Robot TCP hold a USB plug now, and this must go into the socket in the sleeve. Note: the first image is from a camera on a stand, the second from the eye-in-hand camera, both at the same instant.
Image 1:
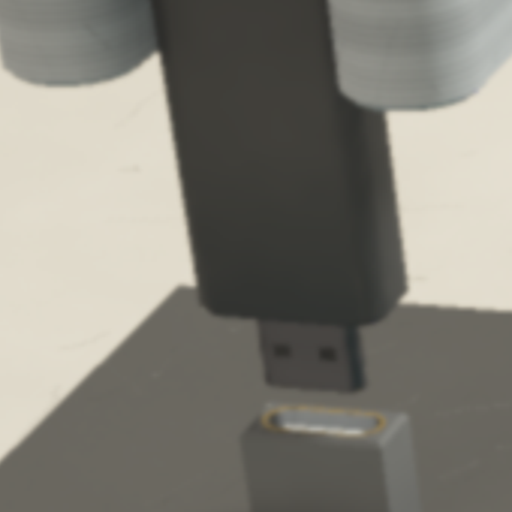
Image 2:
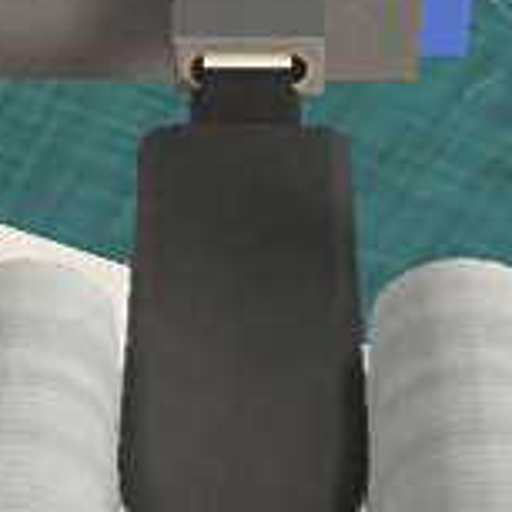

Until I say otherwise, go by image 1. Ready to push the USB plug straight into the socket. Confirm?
Yes. It's lined up and straight, so guide it straight in.
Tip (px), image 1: (316, 384)
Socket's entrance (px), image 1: (323, 421)
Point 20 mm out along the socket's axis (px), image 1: (290, 182)
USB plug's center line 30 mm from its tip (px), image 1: (263, 15)
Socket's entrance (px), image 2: (248, 69)
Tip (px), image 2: (245, 95)
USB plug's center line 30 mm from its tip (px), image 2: (243, 420)
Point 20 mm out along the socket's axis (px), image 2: (248, 265)
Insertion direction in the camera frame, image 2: [0.00, -0.72, 0.70]
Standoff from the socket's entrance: 3.1 mm
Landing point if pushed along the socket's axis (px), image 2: (245, 67)
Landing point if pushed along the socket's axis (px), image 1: (321, 420)
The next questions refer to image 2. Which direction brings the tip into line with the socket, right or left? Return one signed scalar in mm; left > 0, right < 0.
-0.2
